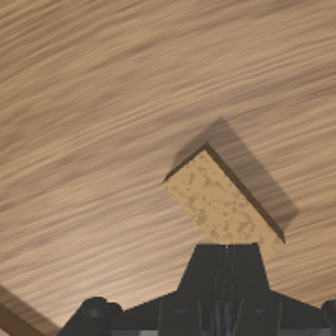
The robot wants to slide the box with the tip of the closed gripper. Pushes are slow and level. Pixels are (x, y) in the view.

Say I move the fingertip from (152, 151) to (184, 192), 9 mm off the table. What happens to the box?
It slides, and turns counterclockwise by about 10° (seen from above).
